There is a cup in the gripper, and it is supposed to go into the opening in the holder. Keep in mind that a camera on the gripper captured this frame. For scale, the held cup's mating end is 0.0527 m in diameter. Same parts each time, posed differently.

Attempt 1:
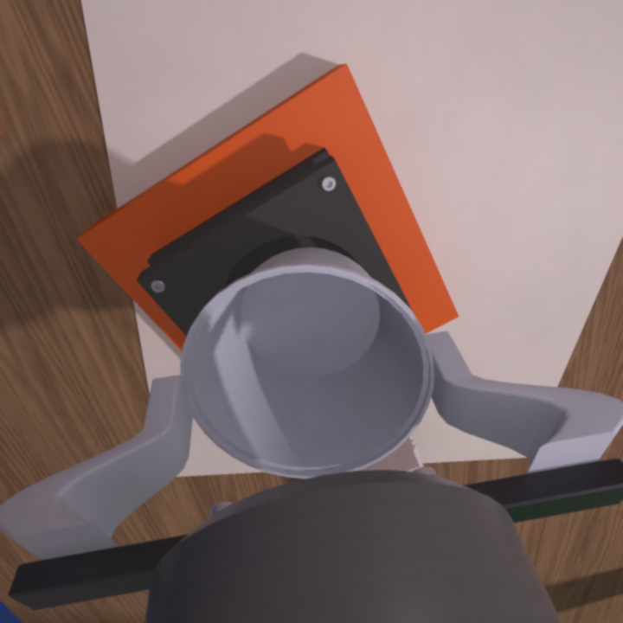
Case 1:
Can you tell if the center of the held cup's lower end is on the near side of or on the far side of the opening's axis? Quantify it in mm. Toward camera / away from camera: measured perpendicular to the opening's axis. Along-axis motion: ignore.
Far side, 1 mm

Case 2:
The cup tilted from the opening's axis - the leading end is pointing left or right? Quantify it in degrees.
Right, 7 degrees
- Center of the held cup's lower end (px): (310, 317)
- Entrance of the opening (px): (297, 306)

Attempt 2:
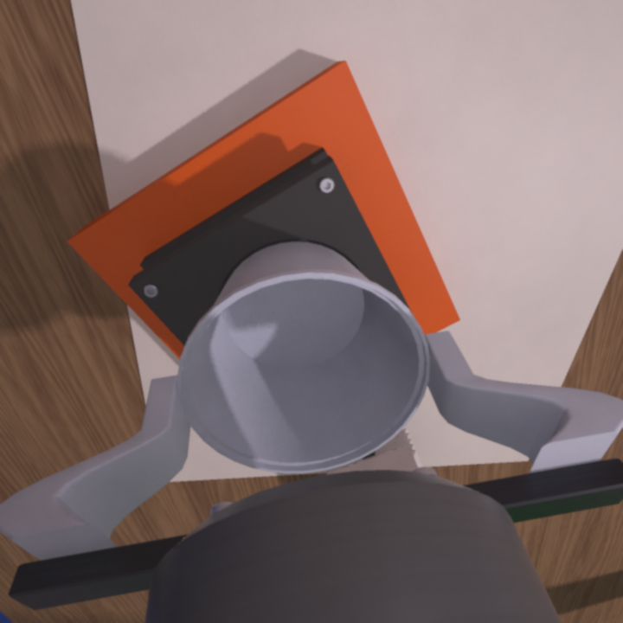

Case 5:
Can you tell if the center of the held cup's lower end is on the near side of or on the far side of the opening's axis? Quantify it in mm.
Near side, 1 mm

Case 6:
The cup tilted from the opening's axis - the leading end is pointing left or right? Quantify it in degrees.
0 degrees
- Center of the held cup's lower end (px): (295, 310)
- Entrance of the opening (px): (294, 311)

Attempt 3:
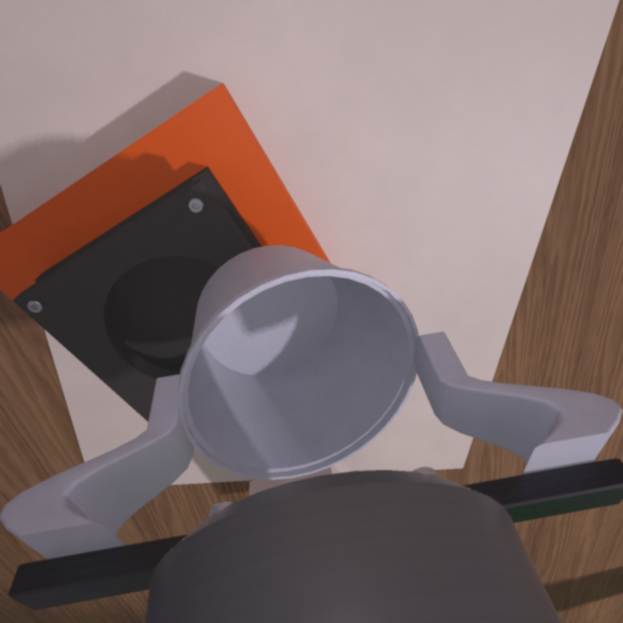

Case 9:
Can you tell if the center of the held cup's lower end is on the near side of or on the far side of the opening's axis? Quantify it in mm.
Near side, 14 mm

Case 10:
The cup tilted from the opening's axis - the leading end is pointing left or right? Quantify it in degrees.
Left, 12 degrees
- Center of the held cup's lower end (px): (271, 315)
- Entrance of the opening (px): (183, 325)

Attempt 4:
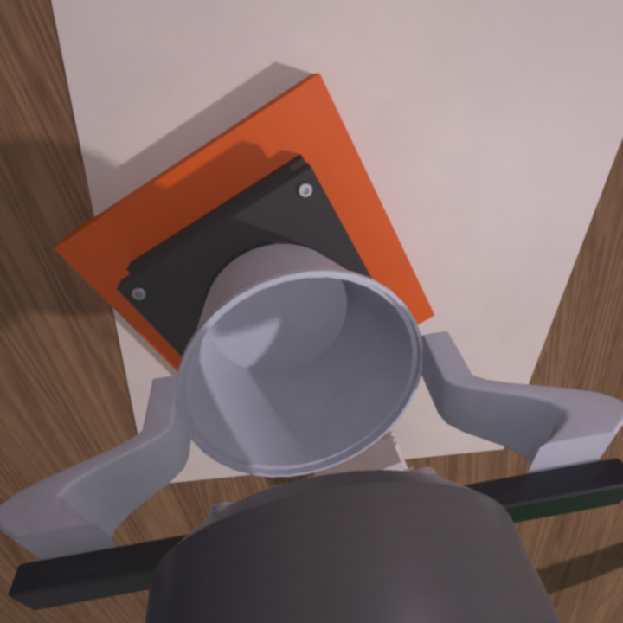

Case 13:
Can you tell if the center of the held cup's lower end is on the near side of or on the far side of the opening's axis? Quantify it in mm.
Near side, 4 mm

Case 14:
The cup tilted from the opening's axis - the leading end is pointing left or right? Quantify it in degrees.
Left, 5 degrees
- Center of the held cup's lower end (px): (279, 313)
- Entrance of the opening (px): (278, 310)

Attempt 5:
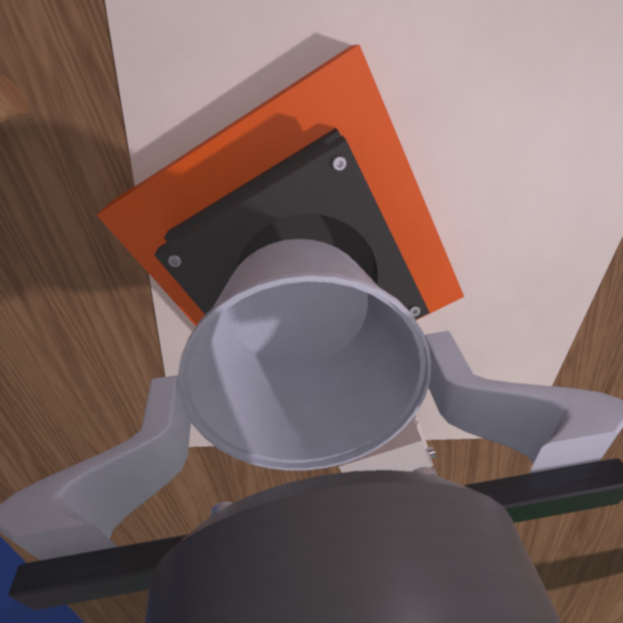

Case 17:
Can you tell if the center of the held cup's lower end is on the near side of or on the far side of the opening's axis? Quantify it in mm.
0 mm

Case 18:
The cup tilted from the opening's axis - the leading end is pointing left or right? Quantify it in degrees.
0 degrees
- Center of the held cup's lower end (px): (298, 307)
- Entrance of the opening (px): (307, 283)

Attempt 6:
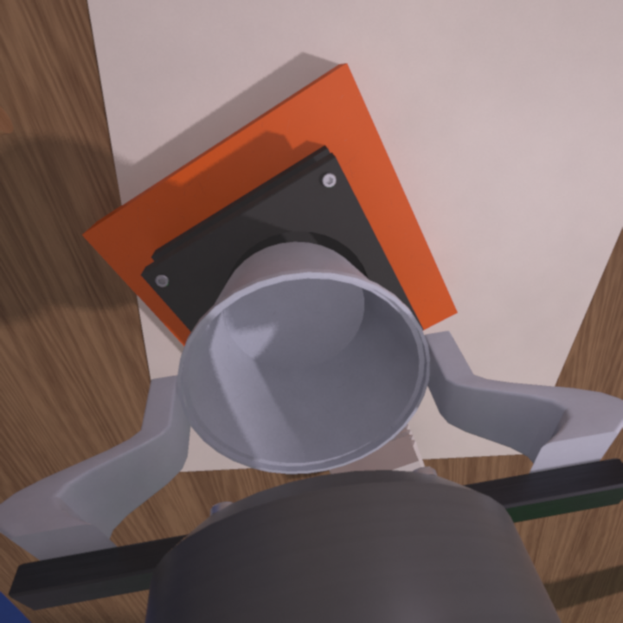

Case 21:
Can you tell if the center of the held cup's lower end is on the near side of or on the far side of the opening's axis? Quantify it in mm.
Near side, 2 mm

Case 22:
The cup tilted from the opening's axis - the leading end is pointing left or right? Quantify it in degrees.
0 degrees
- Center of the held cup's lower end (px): (295, 310)
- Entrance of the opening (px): (298, 301)
